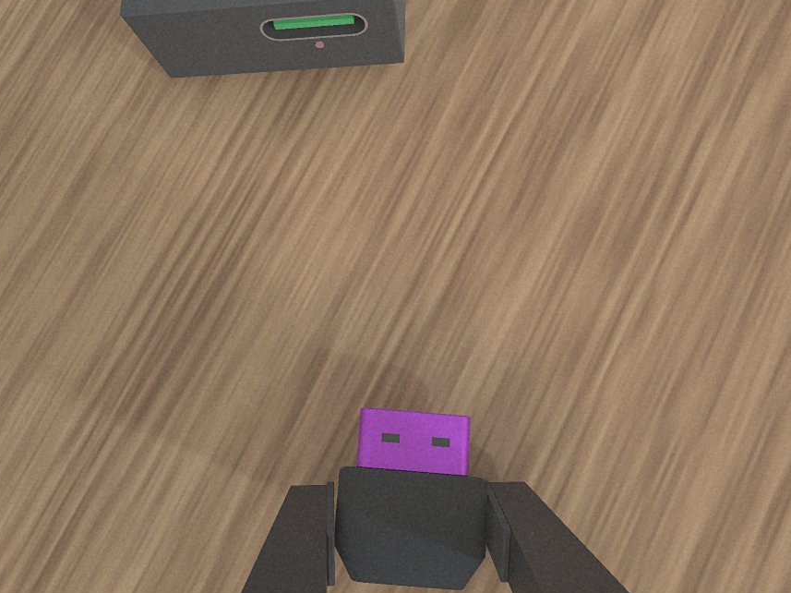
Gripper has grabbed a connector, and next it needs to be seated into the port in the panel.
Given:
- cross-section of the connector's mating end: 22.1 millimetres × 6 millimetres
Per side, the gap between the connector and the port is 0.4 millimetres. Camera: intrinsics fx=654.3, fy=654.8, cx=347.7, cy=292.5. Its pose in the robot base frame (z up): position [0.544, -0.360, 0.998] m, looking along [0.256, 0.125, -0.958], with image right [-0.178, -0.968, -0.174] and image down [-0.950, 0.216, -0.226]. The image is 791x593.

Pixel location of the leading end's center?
[415, 412]
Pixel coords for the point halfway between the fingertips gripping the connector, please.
[406, 502]
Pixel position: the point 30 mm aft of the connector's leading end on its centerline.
[406, 573]
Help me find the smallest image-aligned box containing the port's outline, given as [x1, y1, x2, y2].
[262, 14, 365, 39]
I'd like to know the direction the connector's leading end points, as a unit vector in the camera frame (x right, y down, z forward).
[0.08, -0.97, 0.24]
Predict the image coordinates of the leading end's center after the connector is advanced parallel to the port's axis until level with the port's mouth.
[420, 48]
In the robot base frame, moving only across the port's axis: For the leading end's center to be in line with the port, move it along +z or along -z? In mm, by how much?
+z, 10.6 mm
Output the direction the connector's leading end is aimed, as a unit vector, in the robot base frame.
[0.97, -0.26, -0.02]
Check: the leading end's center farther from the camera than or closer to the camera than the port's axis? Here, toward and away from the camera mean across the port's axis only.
farther
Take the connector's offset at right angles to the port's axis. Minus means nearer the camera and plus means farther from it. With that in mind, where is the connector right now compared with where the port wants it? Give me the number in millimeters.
+6.7 mm
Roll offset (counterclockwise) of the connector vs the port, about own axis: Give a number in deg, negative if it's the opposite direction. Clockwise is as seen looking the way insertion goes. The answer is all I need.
-11
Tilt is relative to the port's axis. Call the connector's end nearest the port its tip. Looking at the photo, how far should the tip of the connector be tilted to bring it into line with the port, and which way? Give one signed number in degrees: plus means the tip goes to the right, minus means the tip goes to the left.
-2°
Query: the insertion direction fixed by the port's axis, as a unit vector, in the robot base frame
[0.98, -0.22, 0.00]
